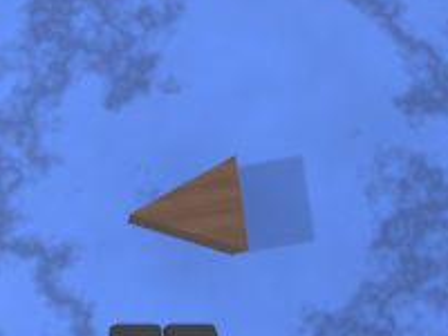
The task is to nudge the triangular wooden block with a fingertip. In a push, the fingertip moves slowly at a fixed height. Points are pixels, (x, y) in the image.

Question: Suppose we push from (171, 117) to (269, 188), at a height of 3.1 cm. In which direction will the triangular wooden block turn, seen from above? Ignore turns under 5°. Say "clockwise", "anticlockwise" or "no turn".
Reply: clockwise
